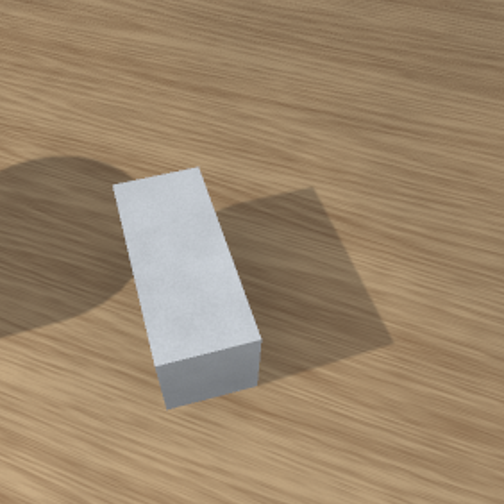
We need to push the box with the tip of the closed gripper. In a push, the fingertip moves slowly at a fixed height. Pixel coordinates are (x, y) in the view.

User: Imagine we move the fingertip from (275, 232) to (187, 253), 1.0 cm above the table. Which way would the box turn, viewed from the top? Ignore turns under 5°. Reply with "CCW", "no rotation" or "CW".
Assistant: CCW

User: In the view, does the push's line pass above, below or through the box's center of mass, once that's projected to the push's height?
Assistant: Above it

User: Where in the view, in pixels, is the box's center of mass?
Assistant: (183, 283)
